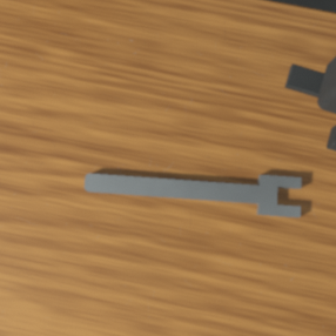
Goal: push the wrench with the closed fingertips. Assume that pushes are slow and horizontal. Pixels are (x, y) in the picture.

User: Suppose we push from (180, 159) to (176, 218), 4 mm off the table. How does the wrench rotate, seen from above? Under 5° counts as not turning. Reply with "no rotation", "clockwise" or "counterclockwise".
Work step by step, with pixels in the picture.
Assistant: In the picture, it goes mostly down.
The center of mass is at (202, 190).
The push's line passes left of the center of mass.
Pushing down, left of the center of mass, turns it counterclockwise.
Answer: counterclockwise
